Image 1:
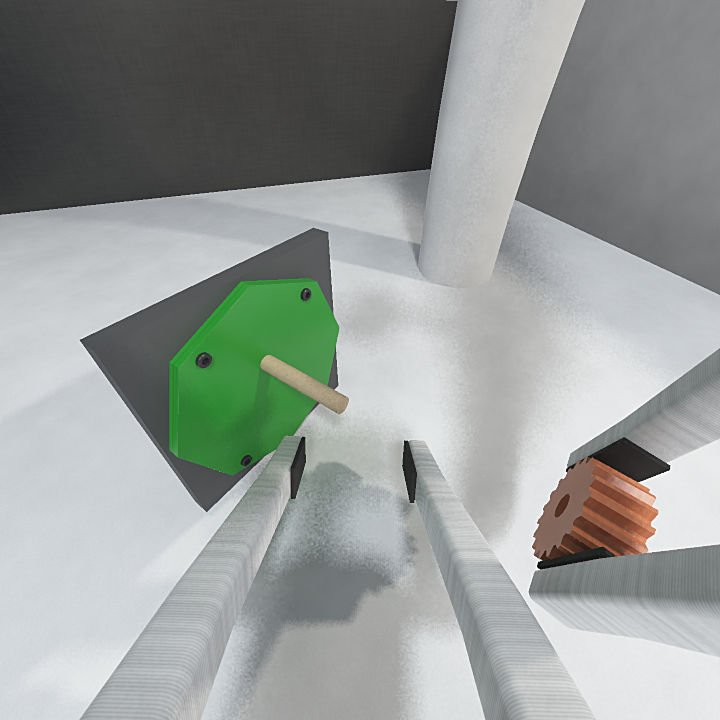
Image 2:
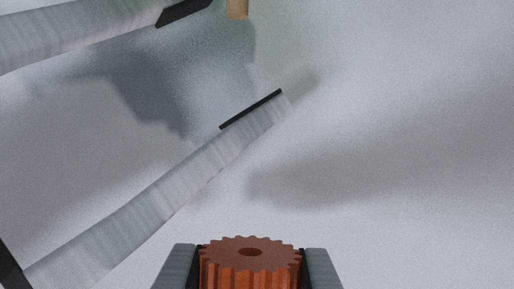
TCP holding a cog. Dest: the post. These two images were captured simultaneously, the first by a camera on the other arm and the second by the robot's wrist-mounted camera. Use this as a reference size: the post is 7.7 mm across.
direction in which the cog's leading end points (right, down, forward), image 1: [-0.81, -0.47, 0.36]
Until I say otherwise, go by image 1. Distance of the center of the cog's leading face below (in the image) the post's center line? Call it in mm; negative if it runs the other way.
-6
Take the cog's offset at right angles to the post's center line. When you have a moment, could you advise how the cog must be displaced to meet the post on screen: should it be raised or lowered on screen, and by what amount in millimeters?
Lowered, 6 mm
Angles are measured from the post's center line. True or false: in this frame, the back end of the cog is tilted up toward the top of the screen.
False
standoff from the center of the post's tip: 81 mm
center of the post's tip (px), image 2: (236, 16)
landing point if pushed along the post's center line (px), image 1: (354, 394)
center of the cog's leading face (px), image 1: (562, 505)
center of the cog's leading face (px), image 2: (250, 251)
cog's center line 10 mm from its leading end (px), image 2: (248, 279)
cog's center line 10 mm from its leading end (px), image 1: (595, 526)
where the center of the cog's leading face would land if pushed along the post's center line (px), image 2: (259, 17)
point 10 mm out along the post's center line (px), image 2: (235, 45)
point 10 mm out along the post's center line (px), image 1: (363, 417)
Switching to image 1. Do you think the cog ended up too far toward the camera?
No
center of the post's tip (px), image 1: (343, 405)
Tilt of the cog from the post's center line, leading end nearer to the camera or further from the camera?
nearer
